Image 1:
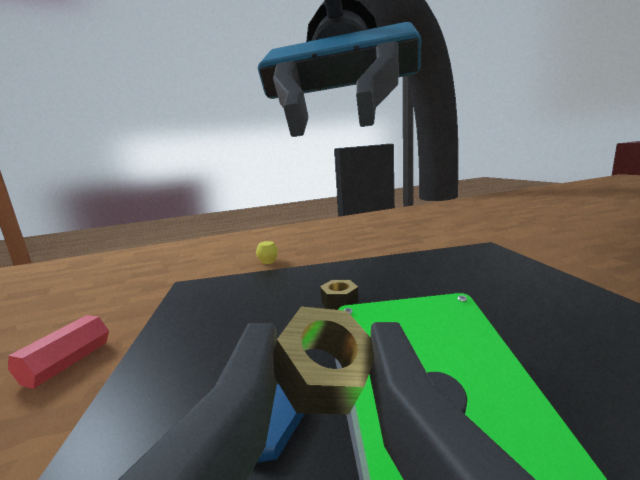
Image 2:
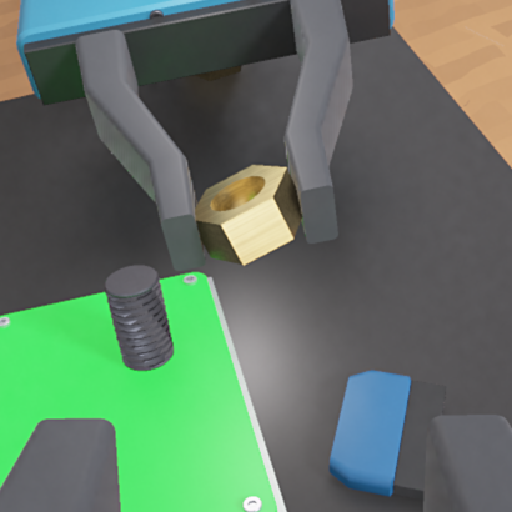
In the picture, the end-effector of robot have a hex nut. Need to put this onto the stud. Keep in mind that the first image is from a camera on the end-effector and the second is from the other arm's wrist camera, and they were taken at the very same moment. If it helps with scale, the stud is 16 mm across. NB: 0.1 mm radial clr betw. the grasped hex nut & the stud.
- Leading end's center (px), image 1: [318, 371]
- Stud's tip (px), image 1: [440, 391]
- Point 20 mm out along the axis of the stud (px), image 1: [450, 346]
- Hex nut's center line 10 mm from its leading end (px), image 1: [326, 350]
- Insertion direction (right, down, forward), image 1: [0.05, 0.86, 0.51]
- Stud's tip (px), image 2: [131, 279]
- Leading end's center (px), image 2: [259, 233]
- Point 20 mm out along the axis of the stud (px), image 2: [116, 217]
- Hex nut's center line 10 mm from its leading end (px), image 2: [243, 204]
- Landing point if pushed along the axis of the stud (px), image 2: [263, 260]
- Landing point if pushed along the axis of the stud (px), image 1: [319, 389]
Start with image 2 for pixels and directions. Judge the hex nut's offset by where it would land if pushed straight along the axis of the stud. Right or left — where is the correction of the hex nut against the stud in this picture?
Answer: Left
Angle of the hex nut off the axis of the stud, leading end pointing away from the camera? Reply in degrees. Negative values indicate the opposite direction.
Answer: -3.9
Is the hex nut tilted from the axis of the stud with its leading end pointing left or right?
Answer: Right
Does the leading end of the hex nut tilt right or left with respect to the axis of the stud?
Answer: Right
